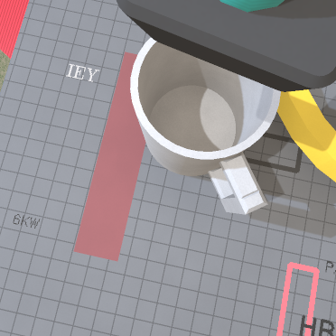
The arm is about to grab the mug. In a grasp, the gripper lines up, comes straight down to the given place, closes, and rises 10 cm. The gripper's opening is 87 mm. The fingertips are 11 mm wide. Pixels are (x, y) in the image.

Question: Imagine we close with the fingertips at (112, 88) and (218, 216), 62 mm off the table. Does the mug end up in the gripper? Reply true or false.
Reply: false
